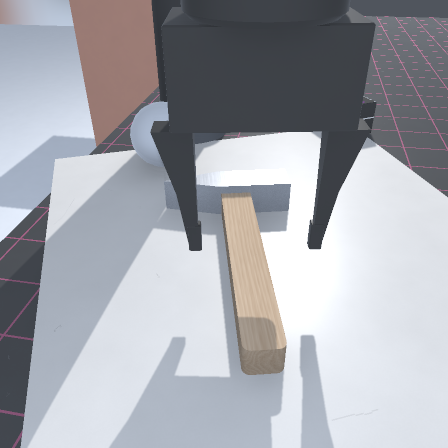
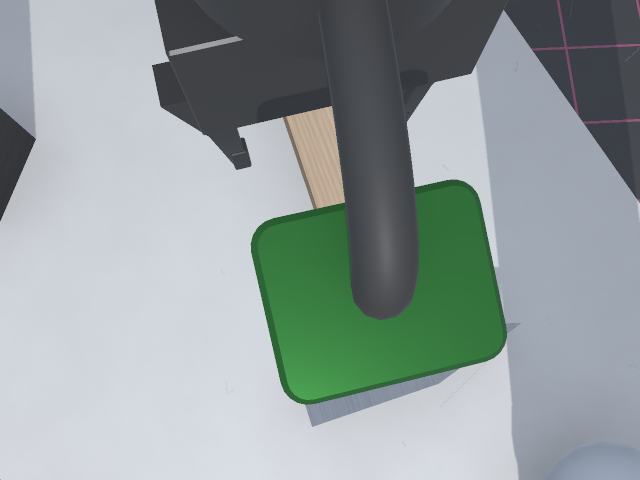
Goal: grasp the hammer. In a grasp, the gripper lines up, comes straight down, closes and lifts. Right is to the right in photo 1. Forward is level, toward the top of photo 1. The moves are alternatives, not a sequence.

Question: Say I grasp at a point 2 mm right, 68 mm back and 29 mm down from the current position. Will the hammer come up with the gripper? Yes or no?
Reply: No

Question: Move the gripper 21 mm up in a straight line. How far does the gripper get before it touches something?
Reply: All the way

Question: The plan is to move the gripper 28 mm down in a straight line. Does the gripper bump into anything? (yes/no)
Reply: no
